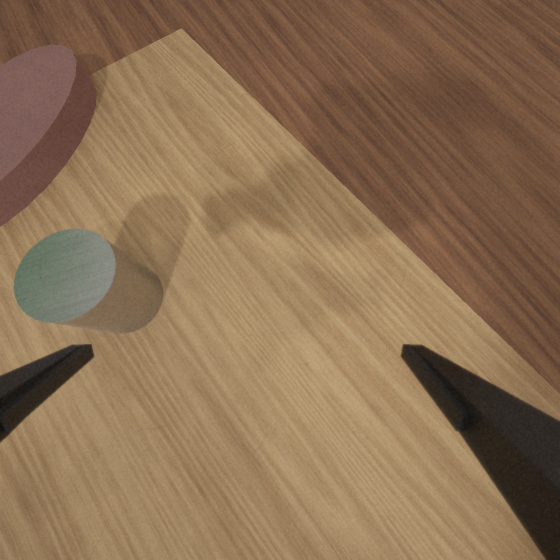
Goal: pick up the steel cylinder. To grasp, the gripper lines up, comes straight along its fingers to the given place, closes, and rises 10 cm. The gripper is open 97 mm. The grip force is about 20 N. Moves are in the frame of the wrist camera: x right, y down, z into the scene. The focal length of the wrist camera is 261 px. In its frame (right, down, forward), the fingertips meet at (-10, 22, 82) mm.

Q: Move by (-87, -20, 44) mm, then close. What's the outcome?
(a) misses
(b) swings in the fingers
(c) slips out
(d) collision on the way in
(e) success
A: e
